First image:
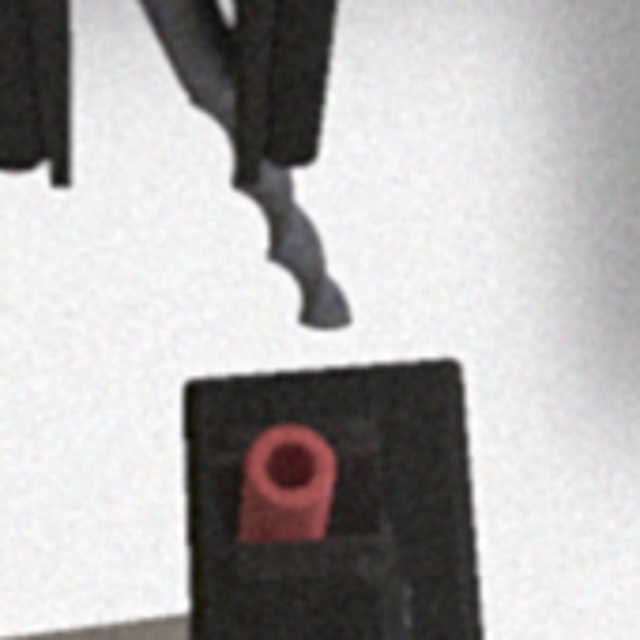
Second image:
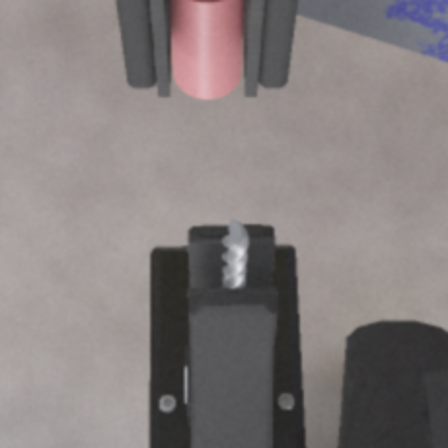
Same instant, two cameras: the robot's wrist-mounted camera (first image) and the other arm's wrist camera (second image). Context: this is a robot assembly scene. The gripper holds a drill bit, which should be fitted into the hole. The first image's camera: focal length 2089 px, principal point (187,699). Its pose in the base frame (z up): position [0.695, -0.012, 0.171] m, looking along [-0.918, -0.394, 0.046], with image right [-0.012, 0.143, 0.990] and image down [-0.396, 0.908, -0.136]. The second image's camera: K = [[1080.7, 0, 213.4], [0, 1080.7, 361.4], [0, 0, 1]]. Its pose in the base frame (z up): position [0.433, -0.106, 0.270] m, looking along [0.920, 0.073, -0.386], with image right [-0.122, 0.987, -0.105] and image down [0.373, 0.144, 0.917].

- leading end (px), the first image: (326,320)
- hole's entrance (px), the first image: (289,465)
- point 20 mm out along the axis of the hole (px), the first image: (302,366)
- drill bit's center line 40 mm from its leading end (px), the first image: (180,3)
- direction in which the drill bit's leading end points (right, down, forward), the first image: [0.26, 0.25, 0.93]
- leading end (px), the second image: (235,231)
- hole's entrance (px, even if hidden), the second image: (207,73)
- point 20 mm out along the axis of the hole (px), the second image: (207,169)
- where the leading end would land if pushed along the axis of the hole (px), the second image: (242,77)
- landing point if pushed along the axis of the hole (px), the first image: (298,508)

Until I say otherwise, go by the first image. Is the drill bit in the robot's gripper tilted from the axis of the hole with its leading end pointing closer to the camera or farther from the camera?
farther

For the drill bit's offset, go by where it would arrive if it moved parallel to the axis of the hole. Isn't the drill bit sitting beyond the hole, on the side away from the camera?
No

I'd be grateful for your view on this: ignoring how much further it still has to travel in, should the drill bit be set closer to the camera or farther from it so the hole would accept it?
farther

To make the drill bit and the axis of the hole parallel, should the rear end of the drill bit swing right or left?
right
